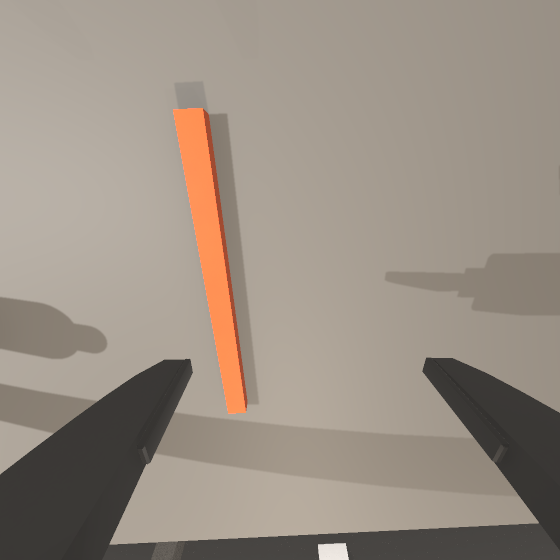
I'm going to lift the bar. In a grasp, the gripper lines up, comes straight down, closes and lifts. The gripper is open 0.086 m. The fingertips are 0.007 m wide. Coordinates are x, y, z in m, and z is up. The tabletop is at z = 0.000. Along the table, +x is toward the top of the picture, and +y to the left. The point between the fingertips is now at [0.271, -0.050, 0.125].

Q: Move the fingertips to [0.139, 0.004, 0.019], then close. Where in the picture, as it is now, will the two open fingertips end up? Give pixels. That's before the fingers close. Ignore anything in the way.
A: [194, 393] and [279, 393]

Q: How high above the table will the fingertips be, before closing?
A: 0.019 m

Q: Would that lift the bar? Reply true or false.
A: false
